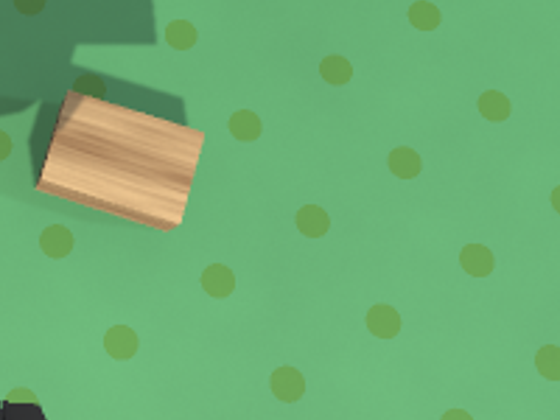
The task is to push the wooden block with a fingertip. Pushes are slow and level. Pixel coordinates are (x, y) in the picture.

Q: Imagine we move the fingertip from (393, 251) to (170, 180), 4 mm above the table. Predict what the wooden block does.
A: It slides along with almost no turn.
